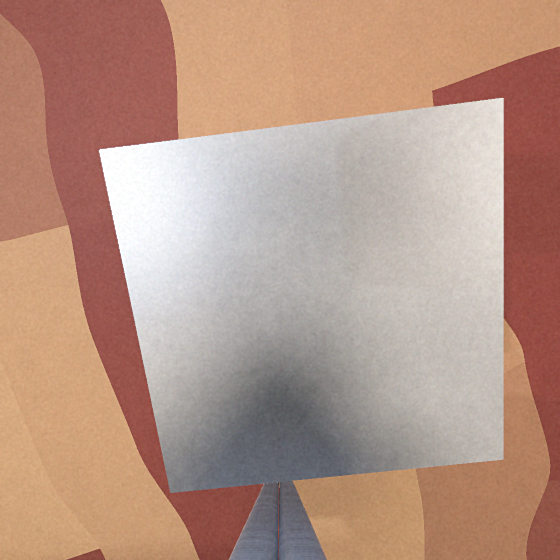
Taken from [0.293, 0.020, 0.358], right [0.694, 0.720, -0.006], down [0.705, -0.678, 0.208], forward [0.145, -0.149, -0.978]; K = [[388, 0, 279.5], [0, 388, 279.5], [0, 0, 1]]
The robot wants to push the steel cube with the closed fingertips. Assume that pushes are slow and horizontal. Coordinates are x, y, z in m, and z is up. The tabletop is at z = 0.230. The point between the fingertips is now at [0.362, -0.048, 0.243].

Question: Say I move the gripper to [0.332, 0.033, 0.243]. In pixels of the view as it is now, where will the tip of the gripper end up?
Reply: [402, 262]

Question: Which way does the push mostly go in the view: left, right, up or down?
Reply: up

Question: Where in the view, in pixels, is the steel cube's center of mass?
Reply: [306, 279]

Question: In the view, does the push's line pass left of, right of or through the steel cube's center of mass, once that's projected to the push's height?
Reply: Right of it

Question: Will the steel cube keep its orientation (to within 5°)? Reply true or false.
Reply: false

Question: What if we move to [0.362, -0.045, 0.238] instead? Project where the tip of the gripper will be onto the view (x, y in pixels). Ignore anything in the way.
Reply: [284, 470]

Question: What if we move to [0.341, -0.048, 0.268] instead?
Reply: [225, 505]

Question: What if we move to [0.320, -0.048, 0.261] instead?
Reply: [176, 439]

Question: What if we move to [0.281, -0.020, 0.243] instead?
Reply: [157, 262]
